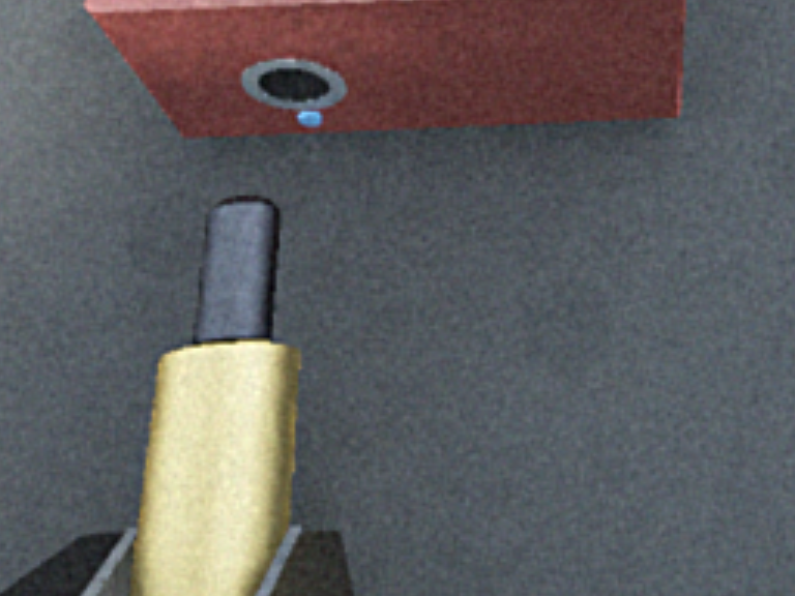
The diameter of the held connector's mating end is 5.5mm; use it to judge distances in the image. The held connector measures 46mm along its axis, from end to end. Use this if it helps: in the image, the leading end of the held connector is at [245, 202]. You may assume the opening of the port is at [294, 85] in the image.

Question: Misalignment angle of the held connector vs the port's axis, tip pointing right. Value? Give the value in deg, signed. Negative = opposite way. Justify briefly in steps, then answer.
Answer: Tip at [245, 202]
20 mm back along its center line: [217, 502]
If it were straight, that would be at [182, 499]
The difference has a component of 34.9 px right
At about 15.76 px/mm, that's 34.9 / 15.76 = 2.2 mm
Its rear end leans asin(2.2 / 20) = 6° that way, so its tip points left
Answer: -6
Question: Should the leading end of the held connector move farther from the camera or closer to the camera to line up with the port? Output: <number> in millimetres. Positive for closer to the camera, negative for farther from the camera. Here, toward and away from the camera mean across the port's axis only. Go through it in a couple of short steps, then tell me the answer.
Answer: Tip at [245, 202], port at [294, 85]
Gap along the axis ≈ 11.3 mm
Pushed straight in, it lands at [272, 74]
Its miss has a component of 7.7 px closer to the camera
Scale that way ≈ 5.63 px/mm
Offset = 7.7 / 5.63 = 1.4 mm
Answer: -1.4
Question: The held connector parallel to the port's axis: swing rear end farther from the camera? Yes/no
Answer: No
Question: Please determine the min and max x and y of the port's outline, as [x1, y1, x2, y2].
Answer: [258, 67, 330, 102]
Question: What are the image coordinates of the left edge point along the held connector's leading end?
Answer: [219, 203]
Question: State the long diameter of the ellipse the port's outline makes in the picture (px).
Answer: 73 px
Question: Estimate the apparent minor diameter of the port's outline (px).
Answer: 34 px
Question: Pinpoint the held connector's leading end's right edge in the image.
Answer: [271, 202]
